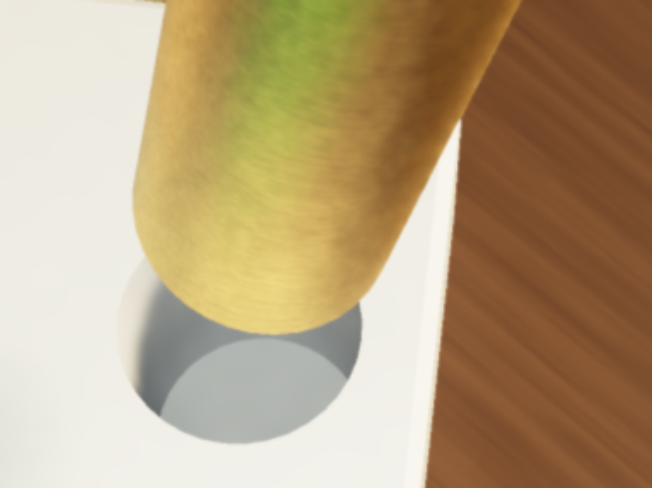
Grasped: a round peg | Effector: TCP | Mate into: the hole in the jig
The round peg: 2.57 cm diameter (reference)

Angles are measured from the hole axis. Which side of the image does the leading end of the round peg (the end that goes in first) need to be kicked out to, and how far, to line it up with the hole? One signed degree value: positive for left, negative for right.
-12.0°
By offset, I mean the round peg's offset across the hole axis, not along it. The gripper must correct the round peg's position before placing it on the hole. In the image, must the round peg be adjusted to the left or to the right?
To the left
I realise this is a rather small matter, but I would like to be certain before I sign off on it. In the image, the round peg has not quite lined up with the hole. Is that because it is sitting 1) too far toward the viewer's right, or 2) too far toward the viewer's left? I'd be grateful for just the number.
1
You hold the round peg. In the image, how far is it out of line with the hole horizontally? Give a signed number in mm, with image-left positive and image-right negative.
-4 mm
